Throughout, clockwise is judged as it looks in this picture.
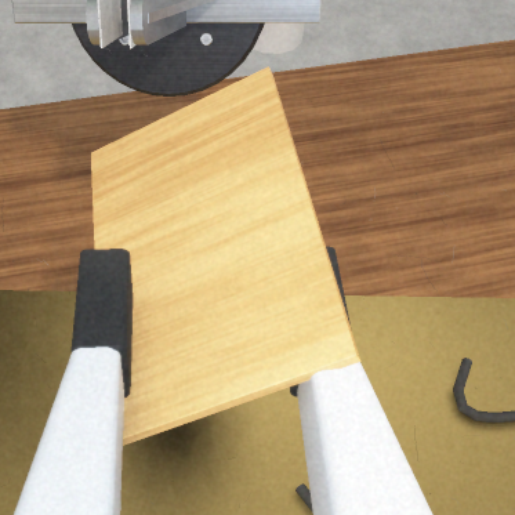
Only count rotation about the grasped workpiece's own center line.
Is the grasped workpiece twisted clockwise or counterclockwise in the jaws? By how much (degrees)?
counterclockwise, 28 deg
